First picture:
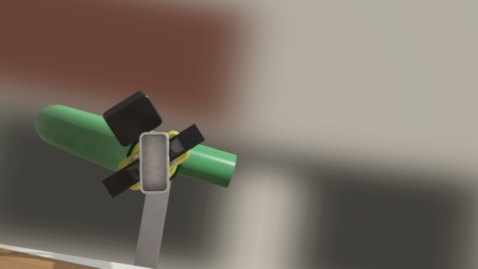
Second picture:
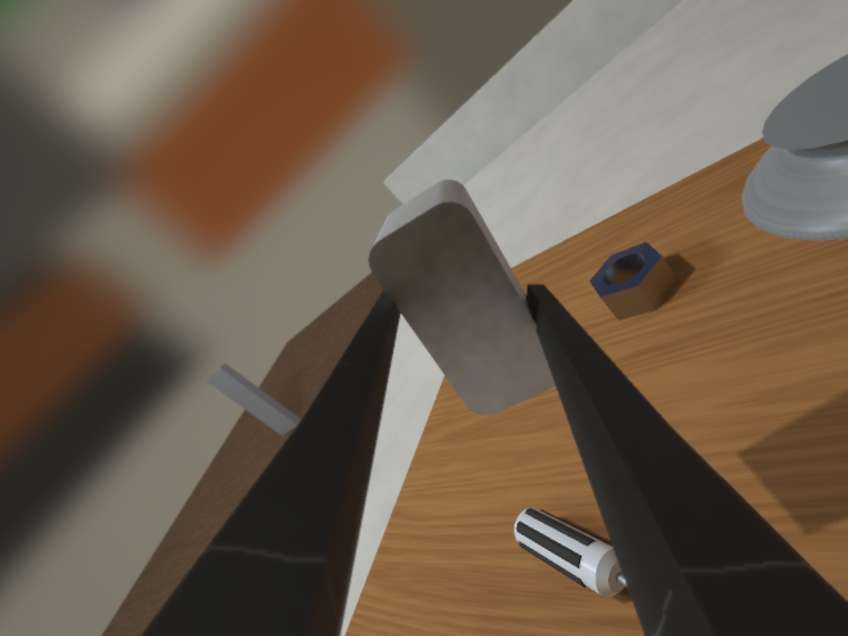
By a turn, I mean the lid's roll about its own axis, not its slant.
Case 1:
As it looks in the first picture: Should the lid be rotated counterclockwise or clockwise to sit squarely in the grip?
Counterclockwise
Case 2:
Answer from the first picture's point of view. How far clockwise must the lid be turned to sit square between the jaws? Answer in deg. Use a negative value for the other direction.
-31
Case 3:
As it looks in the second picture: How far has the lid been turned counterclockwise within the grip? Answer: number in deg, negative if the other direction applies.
31
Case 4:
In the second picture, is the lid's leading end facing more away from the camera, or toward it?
Away
